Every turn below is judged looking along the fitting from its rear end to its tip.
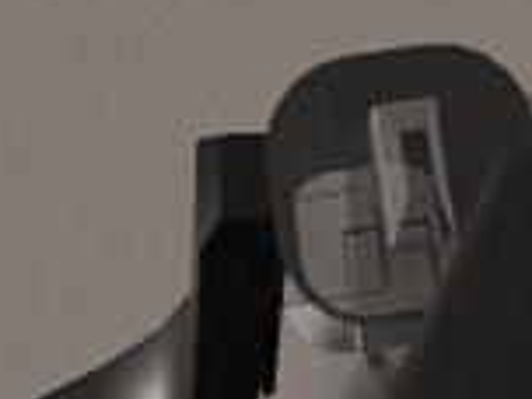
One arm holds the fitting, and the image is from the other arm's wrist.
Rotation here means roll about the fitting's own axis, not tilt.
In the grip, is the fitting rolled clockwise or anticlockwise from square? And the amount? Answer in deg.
Clockwise, 7 deg
